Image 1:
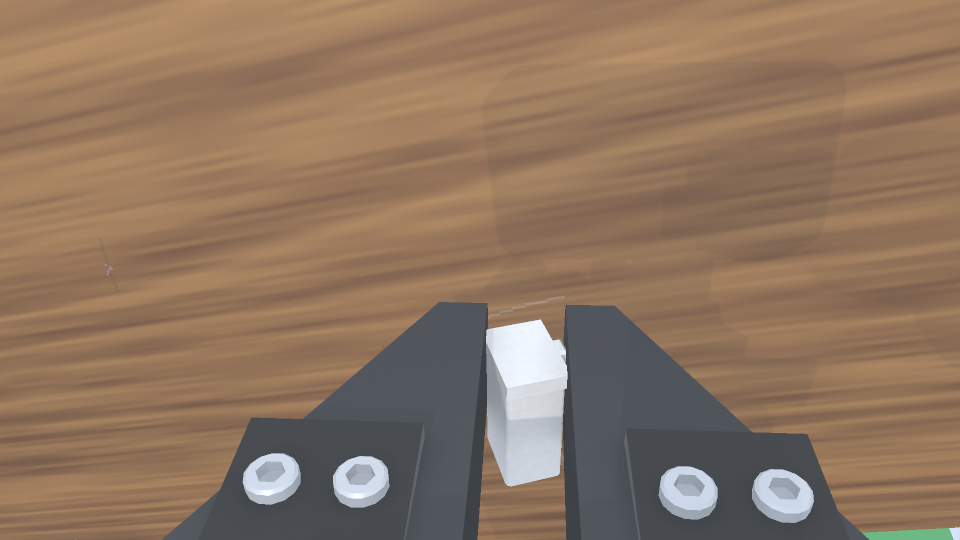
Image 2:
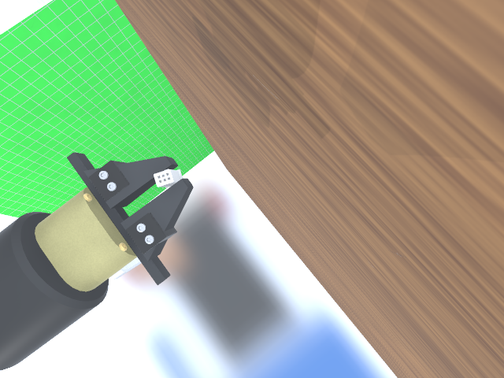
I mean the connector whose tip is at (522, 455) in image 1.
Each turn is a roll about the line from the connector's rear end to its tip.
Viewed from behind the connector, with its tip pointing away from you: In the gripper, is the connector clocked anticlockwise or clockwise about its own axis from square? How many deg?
anticlockwise, 18.8 deg

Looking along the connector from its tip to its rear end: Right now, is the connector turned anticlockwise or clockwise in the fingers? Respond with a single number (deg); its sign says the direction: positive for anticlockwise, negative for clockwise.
-18.8

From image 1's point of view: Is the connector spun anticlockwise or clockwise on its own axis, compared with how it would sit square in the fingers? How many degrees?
anticlockwise, 18.8 deg

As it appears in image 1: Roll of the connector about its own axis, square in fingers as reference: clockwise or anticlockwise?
anticlockwise
